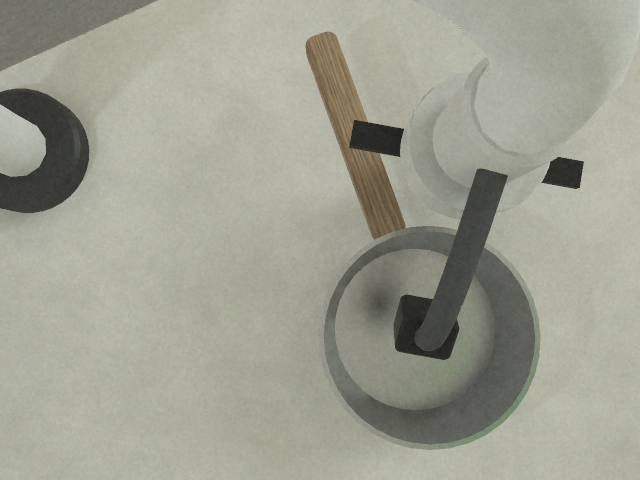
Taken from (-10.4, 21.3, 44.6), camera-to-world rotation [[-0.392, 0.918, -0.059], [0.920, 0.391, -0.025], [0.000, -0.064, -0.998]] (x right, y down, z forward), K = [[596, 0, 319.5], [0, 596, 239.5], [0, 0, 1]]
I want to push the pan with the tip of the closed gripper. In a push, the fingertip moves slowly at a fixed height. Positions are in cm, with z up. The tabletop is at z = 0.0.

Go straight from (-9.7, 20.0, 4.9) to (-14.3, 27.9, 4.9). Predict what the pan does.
It slides, and turns clockwise by about 35° (seen from above).
